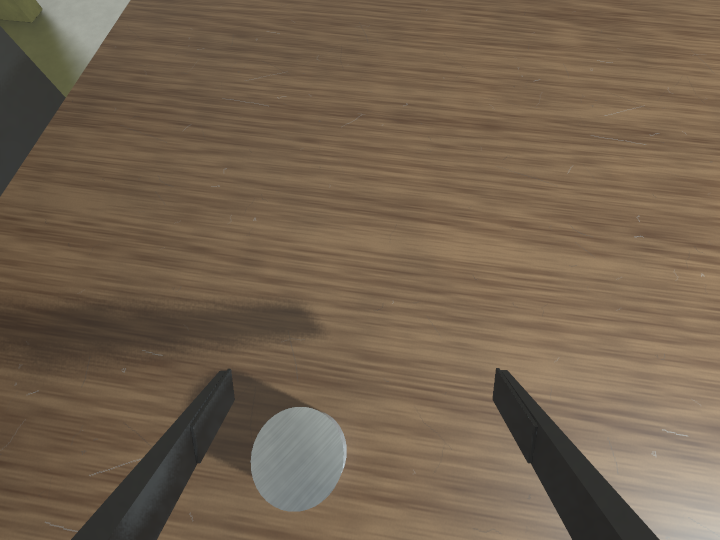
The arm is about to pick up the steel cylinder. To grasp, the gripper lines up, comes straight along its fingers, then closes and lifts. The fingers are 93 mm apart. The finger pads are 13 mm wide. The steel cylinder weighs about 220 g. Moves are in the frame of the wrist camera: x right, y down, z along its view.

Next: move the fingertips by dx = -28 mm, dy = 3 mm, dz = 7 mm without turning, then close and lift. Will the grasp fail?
Yes.

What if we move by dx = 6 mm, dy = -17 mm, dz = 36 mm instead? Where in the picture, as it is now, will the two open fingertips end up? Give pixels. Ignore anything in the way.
[274, 322] and [477, 321]

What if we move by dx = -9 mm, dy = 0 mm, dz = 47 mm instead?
[250, 353] and [439, 352]
